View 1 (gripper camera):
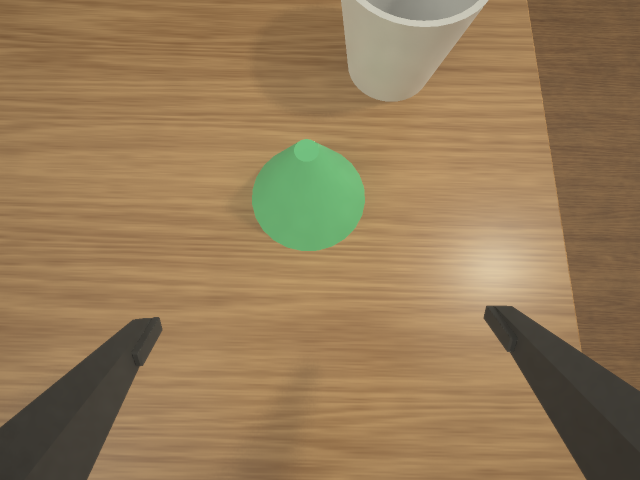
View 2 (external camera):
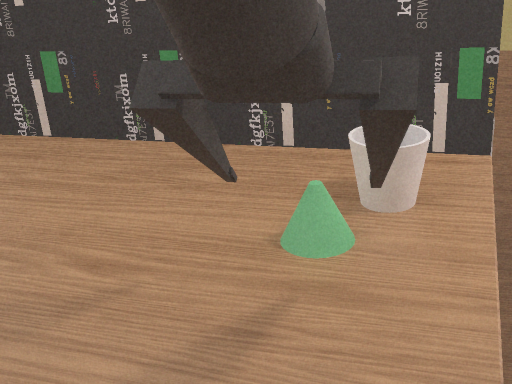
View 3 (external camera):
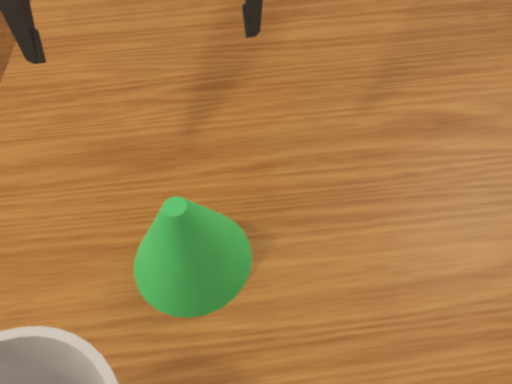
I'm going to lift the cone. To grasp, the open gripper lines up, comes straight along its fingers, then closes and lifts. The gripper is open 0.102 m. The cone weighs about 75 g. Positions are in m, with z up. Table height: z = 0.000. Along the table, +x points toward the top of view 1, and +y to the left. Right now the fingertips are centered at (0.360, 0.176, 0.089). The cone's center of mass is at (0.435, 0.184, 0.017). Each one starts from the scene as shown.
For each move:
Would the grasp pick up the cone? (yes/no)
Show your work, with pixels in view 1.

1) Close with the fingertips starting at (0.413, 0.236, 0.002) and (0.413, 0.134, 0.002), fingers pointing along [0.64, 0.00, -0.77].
Open fingertips: (218, 229) and (393, 231)
Their height above the table: 0.002 m
Way in: clear.
The fingers overlap it by 0.012 m from their tips.
They meet a corner or a slope.
That's too steep for friction to hold.
Answer: no

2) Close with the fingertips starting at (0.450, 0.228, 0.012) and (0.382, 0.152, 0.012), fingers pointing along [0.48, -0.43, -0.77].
Open fingertips: (232, 163) and (366, 280)
Their height above the table: 0.012 m
Way in: clear.
The fingers overlap it by 0.010 m from their tips.
They meet a corner or a slope.
That's too steep for friction to hold.
Answer: no
